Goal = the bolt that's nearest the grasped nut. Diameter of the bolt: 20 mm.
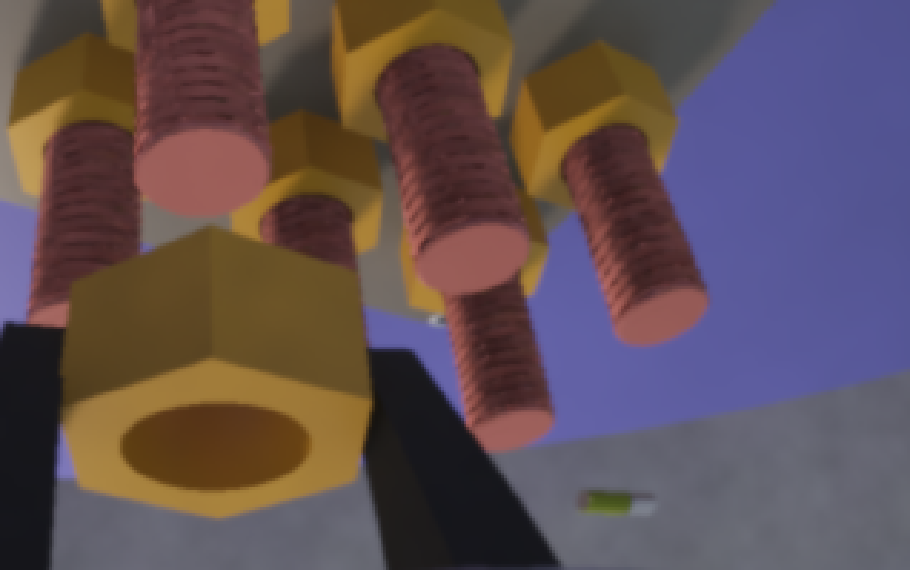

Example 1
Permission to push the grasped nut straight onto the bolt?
Not yet. Shift the grasped nut 1.0 mm left and 3.6 mm to the far side. Then slide it straight on.

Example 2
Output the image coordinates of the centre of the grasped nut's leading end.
(215, 324)

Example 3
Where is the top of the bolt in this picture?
(203, 175)

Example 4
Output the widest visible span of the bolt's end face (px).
129

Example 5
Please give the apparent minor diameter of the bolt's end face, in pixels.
87

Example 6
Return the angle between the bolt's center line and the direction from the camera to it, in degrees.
48

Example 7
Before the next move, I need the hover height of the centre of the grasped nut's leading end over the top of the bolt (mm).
27.3

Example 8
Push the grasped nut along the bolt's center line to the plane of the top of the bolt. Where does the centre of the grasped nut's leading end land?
(209, 157)

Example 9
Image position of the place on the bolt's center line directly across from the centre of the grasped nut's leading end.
(207, 340)

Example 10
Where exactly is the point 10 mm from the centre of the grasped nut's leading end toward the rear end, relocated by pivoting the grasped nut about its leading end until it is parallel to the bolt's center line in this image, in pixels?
(217, 397)

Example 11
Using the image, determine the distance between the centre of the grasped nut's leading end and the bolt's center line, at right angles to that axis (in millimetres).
3.8
